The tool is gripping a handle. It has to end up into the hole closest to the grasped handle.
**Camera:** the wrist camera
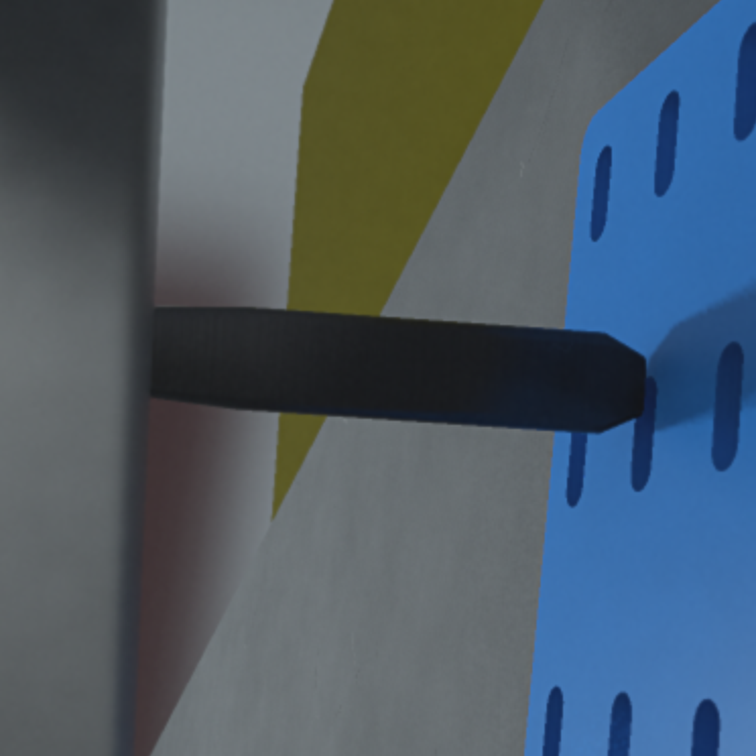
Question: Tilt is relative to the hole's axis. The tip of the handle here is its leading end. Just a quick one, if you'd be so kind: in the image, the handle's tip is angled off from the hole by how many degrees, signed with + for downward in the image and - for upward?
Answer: -6°

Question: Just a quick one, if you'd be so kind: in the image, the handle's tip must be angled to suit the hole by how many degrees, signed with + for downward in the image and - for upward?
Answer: +6°

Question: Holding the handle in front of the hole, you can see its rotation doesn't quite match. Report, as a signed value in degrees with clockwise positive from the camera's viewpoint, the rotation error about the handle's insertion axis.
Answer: +10 degrees

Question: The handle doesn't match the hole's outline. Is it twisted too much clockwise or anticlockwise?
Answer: clockwise

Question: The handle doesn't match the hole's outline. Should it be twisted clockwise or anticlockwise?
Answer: anticlockwise

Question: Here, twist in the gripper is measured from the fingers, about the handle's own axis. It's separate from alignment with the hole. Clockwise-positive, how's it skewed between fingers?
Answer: -30°

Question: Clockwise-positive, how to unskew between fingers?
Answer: +30°

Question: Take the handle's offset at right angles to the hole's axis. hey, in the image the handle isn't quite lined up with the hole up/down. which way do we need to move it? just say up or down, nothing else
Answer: down

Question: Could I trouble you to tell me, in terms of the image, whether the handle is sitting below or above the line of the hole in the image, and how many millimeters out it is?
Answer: Above, 4.5 mm

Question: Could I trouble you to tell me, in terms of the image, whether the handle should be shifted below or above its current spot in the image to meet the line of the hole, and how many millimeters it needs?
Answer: Below, 4.5 mm

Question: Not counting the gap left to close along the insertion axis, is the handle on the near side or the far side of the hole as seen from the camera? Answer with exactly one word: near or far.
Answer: far

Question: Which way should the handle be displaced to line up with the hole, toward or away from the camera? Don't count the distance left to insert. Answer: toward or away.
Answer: toward

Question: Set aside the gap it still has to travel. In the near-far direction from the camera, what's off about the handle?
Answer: It's too far from the camera.
